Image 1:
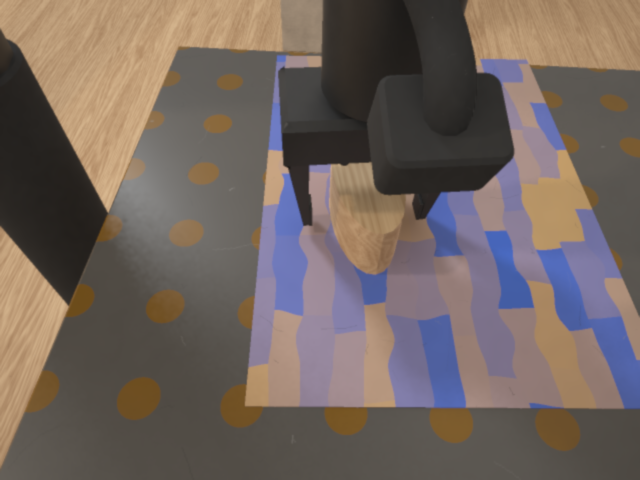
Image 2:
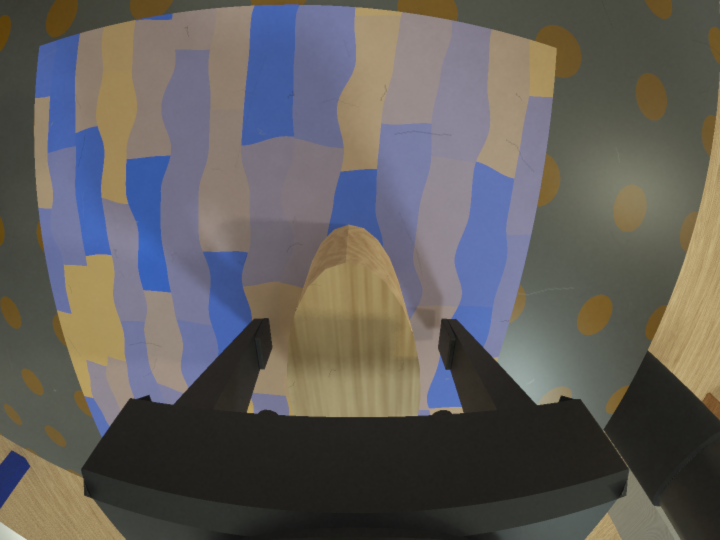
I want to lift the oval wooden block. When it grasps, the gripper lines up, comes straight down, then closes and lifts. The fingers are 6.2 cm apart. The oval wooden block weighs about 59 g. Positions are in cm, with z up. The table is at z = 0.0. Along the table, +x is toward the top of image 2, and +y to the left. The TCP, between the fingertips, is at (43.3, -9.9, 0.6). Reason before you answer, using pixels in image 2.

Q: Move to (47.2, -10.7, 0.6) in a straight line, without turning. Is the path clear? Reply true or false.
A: Path of the gripper's tip: (355, 334) to (377, 228)
Height above the table: 0.6 cm to 0.6 cm
Nothing is in the way.
Answer: true
